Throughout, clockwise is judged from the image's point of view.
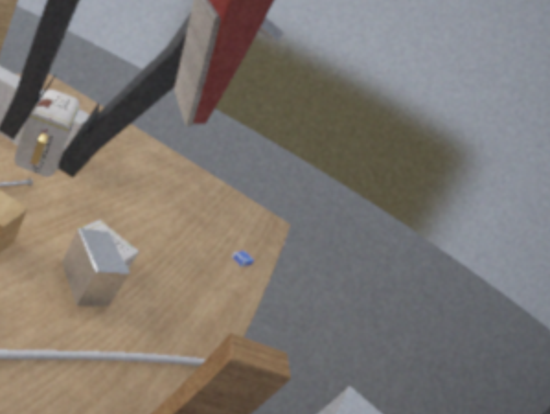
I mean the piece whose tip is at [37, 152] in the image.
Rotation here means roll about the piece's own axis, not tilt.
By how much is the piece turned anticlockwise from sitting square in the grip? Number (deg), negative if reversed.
14
